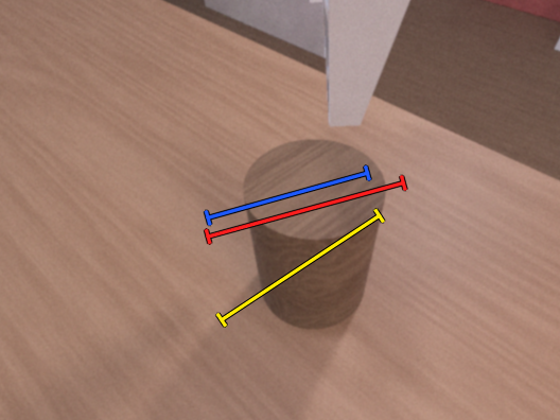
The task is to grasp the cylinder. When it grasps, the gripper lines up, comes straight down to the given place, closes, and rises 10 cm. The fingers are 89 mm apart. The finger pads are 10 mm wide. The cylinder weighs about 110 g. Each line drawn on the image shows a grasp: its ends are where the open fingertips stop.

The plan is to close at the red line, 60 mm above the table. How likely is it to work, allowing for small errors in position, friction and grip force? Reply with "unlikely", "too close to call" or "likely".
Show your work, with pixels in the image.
Open fingertips: (208, 236) and (403, 182)
Way in: clear.
The fingers overlap it by 14 mm from their tips.
Width at the pads: 56 mm
Once gripped, the pads press on it head-on.
Weight: about 110 g
Center of mass: (313, 240), 0 mm horizontally from the middle of where it's gripped
The pads can hold that.
Answer: likely
